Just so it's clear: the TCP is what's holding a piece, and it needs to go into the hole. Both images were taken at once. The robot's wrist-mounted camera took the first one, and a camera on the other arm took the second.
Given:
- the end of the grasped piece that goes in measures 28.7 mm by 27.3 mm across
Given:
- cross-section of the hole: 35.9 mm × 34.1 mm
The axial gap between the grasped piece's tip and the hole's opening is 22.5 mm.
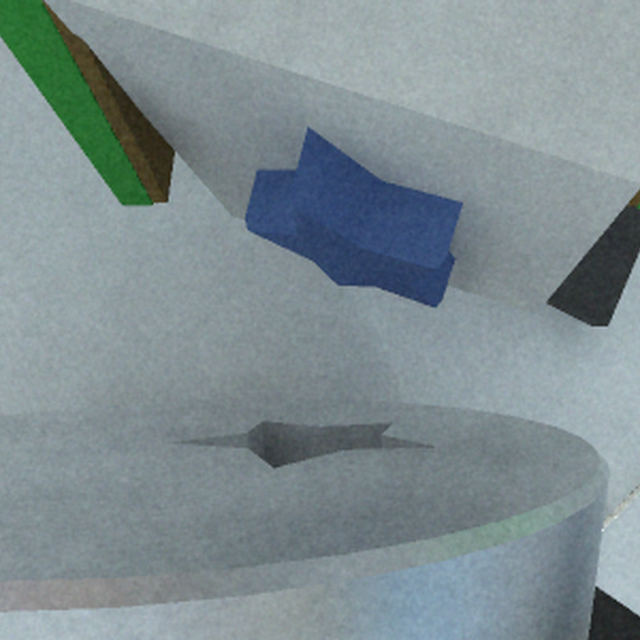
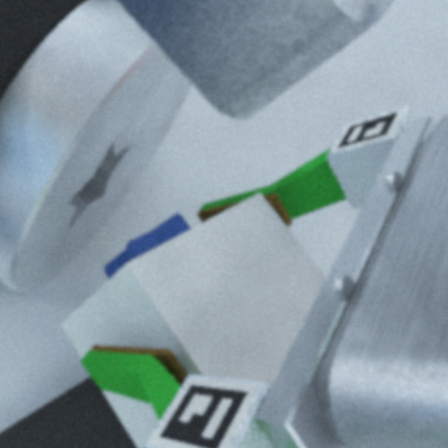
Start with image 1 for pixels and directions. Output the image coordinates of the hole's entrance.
(309, 437)

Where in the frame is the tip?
(351, 264)

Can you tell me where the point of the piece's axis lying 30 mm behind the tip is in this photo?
(422, 16)

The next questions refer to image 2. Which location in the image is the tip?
(143, 240)

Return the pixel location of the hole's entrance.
(96, 184)

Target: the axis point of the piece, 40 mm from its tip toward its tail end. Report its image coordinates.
(223, 354)

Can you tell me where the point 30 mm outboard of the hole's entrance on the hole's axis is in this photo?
(175, 239)

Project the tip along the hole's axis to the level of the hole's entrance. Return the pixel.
(84, 198)

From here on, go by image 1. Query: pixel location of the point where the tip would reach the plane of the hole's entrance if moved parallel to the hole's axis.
(355, 435)

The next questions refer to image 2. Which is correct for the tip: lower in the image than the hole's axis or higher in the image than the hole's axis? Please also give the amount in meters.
lower, 0.0059 m

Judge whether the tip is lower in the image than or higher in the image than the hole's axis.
lower

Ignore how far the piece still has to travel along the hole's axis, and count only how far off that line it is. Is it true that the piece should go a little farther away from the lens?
Yes

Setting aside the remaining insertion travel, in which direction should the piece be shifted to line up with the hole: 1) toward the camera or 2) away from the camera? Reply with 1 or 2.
2

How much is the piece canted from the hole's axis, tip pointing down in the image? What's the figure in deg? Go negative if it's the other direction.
-19

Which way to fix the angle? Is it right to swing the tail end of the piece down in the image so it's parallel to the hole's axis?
no

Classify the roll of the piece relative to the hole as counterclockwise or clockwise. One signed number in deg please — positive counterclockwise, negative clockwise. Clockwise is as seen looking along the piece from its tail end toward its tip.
-21

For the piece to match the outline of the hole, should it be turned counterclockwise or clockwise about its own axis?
counterclockwise

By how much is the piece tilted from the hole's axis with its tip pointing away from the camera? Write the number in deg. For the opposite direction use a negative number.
4

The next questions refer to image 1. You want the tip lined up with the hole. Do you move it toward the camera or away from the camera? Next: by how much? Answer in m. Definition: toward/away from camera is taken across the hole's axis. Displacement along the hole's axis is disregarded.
toward, 0.0008 m

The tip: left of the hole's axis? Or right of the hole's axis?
right

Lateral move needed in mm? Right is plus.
-6.4 mm

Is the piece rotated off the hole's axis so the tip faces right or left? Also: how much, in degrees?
left, 18°
